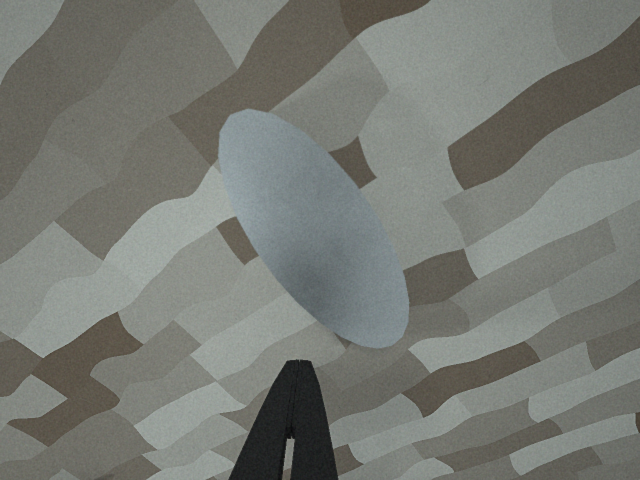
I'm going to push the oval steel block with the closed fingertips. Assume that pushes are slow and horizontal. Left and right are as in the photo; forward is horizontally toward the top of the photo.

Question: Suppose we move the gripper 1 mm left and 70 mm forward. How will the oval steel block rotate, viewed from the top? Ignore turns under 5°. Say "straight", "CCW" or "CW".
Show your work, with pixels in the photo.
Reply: The push goes from (299, 364) to (290, 212).
In the photo, it goes mostly up.
The center of mass is at (324, 240).
The push's line passes left of the center of mass.
Pushing up, left of the center of mass, turns it clockwise.
Answer: CW
